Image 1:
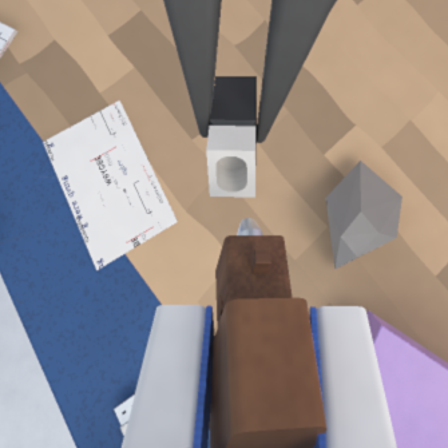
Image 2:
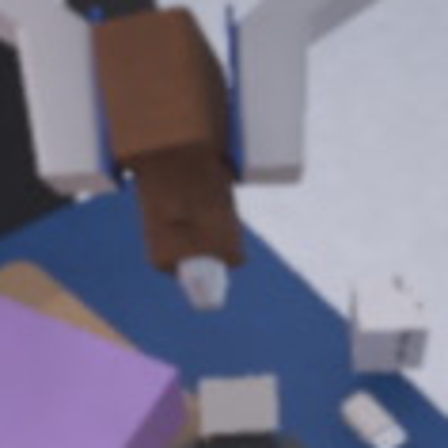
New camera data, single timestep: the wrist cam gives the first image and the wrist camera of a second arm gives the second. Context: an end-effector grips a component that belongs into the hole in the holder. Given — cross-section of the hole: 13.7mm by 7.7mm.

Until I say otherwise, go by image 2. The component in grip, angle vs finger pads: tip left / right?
right

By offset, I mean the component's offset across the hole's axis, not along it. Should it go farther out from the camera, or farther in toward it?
Farther in toward the camera, 3.0 mm.

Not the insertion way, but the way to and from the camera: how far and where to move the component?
3.0 mm closer to the camera

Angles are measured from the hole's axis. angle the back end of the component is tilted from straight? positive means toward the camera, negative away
-4°

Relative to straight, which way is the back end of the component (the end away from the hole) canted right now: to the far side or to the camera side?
Far side

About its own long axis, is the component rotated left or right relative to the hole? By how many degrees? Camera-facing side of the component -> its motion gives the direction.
left, 11°

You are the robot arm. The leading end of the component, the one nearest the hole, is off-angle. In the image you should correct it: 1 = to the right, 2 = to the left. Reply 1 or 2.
2

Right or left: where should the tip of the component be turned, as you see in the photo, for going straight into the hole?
left

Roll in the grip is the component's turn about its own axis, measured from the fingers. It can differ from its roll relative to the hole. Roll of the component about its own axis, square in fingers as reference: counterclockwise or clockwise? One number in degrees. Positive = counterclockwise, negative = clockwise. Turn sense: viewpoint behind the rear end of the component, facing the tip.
-11
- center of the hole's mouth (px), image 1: [231, 174]
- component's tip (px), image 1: [246, 226]
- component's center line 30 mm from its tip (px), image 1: [258, 376]
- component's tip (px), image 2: [208, 306]
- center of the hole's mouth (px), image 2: [237, 379]
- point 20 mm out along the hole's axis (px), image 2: [229, 254]
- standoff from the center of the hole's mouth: 12.1 mm
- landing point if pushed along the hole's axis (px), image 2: [213, 380]
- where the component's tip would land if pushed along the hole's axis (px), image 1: [248, 182]
